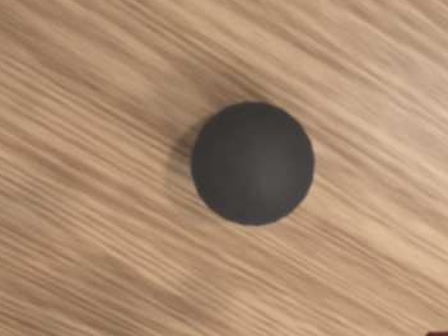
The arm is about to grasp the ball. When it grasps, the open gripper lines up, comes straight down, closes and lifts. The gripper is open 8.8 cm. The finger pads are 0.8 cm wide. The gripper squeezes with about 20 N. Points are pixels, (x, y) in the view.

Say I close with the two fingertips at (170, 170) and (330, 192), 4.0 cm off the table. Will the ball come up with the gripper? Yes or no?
Yes
